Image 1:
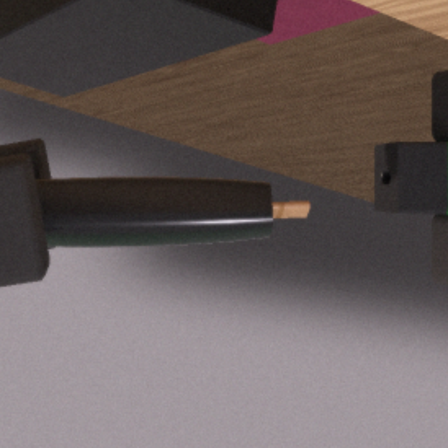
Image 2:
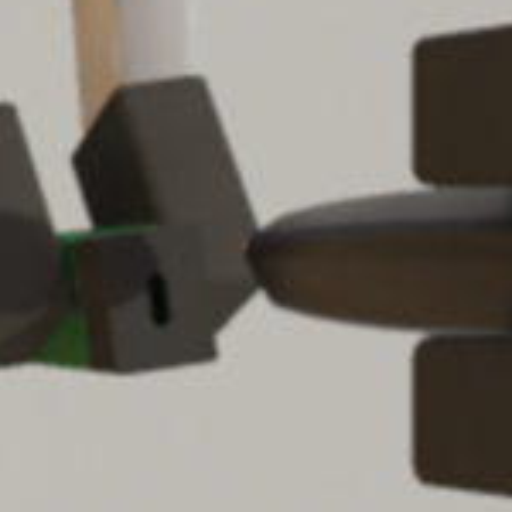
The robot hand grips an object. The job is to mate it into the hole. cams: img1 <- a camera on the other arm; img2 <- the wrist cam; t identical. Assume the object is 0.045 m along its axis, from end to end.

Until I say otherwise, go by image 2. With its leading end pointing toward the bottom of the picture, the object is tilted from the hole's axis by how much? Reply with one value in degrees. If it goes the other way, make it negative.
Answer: 0
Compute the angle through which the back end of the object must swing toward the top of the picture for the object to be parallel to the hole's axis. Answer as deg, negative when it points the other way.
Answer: 0
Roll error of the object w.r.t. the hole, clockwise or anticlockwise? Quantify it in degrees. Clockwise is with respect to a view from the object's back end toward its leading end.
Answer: anticlockwise, 24 degrees
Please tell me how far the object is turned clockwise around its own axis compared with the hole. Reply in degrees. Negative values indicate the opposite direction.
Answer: -24
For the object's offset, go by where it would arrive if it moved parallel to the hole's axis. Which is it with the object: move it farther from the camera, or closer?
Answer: Move it closer to the camera, 3 mm.
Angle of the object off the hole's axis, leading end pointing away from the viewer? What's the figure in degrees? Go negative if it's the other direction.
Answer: -1
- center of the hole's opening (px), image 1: (385, 177)
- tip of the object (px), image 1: (307, 209)
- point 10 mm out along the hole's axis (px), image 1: (301, 177)
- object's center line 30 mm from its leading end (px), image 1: (61, 213)
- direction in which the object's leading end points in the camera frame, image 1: [0.99, -0.02, -0.13]
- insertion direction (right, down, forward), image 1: [0.99, 0.00, -0.13]
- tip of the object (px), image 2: (258, 261)
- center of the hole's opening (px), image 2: (159, 299)
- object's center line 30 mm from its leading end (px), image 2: (505, 260)
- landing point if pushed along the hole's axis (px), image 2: (200, 262)
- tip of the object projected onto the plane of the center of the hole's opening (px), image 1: (390, 209)
